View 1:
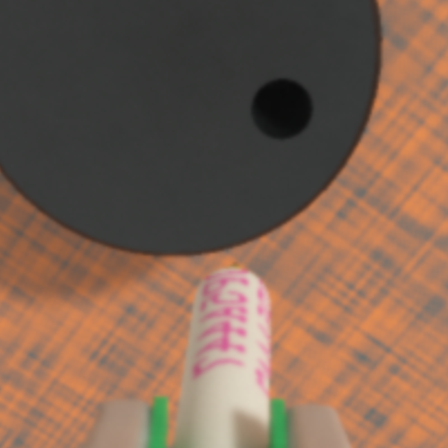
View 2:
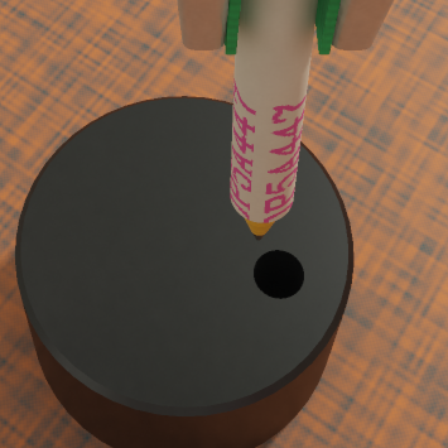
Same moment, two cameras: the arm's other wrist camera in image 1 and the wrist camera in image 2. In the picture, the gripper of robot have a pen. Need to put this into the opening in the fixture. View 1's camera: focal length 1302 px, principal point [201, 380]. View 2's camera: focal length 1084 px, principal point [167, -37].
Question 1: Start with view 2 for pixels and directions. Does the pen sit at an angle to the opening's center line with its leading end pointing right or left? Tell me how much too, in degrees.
Right, 2°

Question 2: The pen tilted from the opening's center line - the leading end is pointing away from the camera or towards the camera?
Towards

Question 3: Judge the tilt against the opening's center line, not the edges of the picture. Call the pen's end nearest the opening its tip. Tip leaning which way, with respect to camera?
Toward the camera.

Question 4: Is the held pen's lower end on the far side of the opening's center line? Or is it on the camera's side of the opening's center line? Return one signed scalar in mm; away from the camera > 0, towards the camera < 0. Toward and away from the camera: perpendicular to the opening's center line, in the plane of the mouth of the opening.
-13.0

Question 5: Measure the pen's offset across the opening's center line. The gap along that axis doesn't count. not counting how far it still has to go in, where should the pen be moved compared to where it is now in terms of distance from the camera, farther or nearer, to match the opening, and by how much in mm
farther, 13.0 mm

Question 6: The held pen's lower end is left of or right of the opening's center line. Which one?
Left

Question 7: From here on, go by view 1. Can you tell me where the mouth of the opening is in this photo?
[282, 109]

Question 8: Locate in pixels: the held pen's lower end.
[234, 266]

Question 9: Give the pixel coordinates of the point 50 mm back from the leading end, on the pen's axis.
[223, 416]

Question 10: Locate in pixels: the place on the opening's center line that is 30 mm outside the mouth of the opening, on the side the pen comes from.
[288, 163]

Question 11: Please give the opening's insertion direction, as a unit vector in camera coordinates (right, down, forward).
[0.02, -0.46, 0.89]

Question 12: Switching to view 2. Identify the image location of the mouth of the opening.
[278, 274]

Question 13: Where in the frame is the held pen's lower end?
[258, 237]

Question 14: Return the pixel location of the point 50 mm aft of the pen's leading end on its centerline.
[271, 69]

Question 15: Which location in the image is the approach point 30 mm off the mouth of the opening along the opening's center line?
[291, 210]

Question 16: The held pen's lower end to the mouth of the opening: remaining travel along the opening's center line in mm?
43.5 mm

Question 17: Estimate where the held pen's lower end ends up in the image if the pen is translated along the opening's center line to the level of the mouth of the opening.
[244, 328]

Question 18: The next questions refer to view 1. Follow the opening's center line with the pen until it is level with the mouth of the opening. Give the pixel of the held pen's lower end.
[235, 172]

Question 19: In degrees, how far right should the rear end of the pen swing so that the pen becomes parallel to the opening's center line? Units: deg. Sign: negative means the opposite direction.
1

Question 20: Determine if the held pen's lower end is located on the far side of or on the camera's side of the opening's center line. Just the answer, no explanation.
Far side

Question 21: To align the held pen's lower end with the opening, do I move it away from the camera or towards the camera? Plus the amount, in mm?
Towards, 10.9 mm

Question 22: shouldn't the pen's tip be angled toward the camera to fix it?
yes

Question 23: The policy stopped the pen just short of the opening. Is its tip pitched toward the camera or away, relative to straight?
Its tip is pitched away from the camera.
